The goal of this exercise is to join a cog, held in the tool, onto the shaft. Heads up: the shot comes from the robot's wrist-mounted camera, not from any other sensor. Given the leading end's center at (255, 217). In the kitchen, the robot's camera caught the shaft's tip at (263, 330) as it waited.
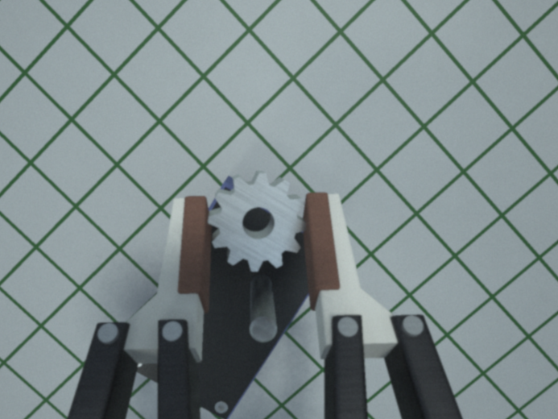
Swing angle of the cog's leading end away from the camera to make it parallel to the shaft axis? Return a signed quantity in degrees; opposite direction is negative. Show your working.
Leading end at (255, 217)
10 mm back along its center line: (258, 223)
If it were straight, that would be at (255, 223)
The difference has a component of 0.0 px closer to the camera
At about 3.43 px/mm, that's 0.0 / 3.43 = 0.0 mm
Its back end leans asin(0.0 / 10) = 0° that way
Answer: 0
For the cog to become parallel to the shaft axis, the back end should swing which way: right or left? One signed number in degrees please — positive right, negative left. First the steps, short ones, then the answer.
Leading end at (255, 217)
10 mm back along its center line: (258, 223)
If it were straight, that would be at (255, 223)
The difference has a component of 2.8 px right
At about 3.49 px/mm, that's 2.8 / 3.49 = 0.8 mm
Its back end leans asin(0.8 / 10) = 5° that way, so its leading end points left
Answer: -5
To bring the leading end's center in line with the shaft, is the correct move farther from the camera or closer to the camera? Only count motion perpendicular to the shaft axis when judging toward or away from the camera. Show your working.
Leading end at (255, 217), shaft at (263, 330)
Gap along the axis ≈ 1.3 mm
Pushed straight on, it lands at (255, 216)
Its miss has a component of 114.5 px closer to the camera
Scale that way ≈ 3.02 px/mm
Offset = 114.5 / 3.02 = 37.9 mm
Answer: farther
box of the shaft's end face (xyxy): [252, 320, 274, 340]
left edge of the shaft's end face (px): (252, 331)
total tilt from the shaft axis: 5°
